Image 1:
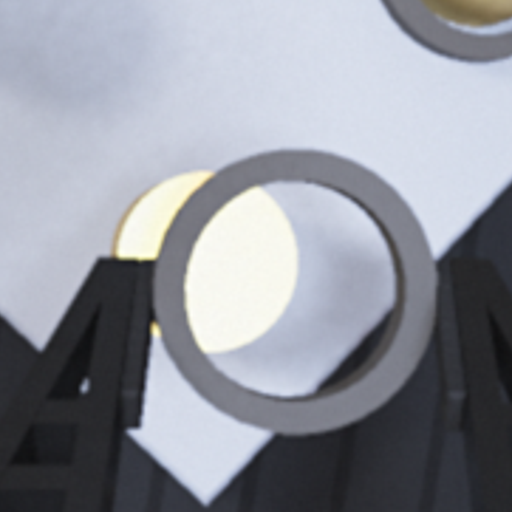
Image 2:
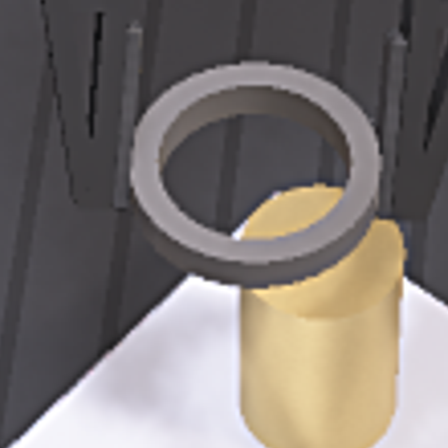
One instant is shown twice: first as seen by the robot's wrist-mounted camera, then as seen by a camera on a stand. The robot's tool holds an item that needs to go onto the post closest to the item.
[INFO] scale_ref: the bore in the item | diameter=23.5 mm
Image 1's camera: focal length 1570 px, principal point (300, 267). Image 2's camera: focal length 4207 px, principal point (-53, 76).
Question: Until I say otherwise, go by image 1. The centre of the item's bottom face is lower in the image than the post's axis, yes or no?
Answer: Yes
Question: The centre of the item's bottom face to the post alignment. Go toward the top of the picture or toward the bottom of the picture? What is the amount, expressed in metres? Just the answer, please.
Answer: Up, 0.0027 m
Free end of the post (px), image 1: (208, 262)
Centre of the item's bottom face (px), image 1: (290, 288)
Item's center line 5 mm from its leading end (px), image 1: (296, 291)
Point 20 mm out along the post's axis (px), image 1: (225, 267)
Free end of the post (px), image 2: (321, 252)
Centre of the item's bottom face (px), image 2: (254, 189)
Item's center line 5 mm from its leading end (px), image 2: (254, 164)
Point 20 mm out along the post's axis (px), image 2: (323, 153)
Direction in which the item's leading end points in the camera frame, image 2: [0.05, 0.62, 0.78]
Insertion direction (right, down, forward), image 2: [0.05, 0.62, 0.78]
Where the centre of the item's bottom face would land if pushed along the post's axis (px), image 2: (254, 238)
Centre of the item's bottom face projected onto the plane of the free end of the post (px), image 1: (277, 284)
